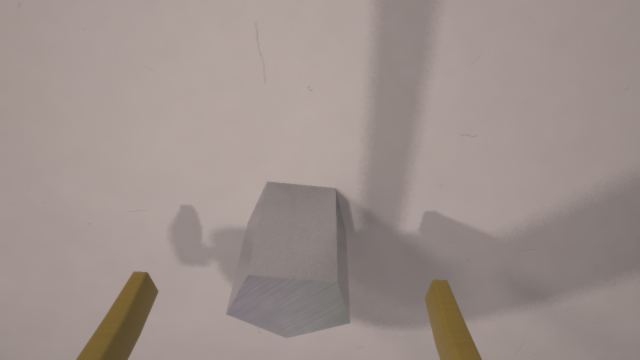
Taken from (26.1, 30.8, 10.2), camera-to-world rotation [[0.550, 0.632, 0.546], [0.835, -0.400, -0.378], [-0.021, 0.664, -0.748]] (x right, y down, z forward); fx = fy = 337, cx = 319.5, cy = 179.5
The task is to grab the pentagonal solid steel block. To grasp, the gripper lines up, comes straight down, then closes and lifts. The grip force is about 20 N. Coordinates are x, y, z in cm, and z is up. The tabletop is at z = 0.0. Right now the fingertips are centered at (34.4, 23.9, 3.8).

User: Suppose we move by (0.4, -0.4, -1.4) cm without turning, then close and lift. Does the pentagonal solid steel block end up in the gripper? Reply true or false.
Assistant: true
